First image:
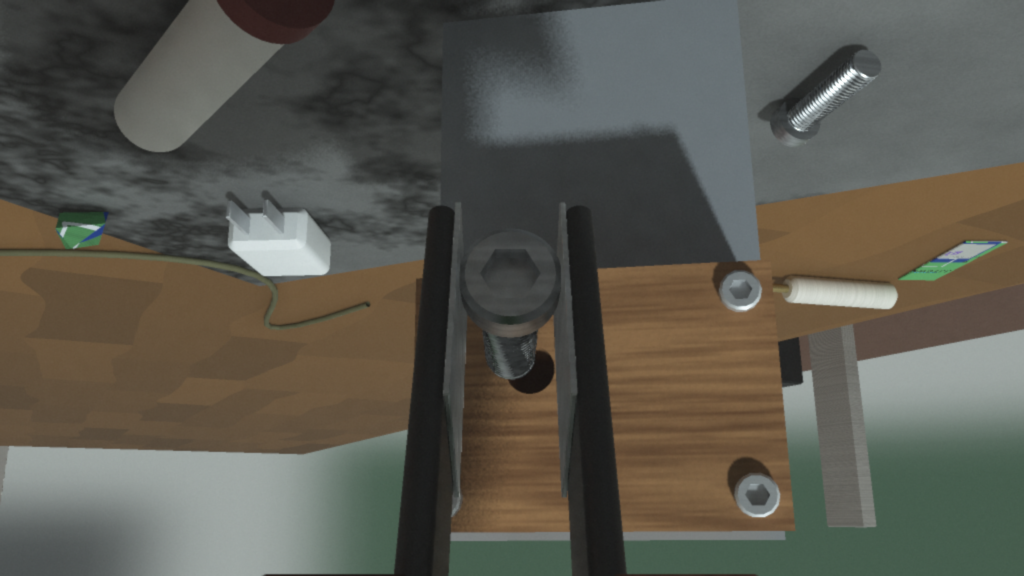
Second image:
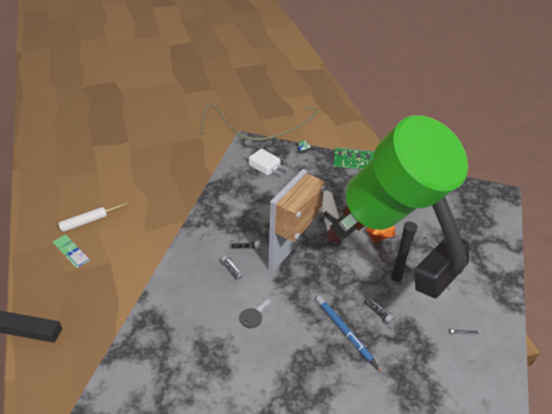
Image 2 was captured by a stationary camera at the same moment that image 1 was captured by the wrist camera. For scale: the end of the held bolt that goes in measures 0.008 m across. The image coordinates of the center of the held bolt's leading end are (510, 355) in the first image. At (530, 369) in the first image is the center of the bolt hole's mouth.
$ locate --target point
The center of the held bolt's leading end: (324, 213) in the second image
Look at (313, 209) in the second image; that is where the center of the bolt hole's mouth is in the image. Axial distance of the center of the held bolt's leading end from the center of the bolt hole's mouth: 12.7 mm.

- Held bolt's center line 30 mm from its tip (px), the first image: (510, 288)
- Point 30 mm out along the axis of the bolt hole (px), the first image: (499, 332)
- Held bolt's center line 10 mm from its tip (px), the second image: (331, 218)
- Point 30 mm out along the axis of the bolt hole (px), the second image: (337, 220)
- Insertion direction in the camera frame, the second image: [-0.83, -0.40, 0.39]
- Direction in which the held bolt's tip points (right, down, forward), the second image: [-0.72, -0.55, 0.41]
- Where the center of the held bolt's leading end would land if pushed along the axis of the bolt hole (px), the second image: (314, 208)
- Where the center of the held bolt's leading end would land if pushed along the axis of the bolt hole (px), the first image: (522, 369)
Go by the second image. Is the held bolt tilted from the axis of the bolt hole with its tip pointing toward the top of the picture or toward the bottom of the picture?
Up
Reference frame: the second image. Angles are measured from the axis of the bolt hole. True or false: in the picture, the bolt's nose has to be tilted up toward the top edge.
False
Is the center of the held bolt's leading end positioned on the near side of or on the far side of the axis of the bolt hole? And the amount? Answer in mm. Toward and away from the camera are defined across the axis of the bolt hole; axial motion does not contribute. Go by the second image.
Far side, 0.9 mm
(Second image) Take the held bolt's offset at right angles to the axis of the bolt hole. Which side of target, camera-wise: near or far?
Far.
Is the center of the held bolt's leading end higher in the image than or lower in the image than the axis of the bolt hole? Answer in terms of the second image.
Higher
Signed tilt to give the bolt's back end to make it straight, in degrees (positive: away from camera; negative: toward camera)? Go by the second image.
+2°
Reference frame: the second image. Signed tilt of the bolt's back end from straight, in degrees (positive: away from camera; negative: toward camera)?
-2°
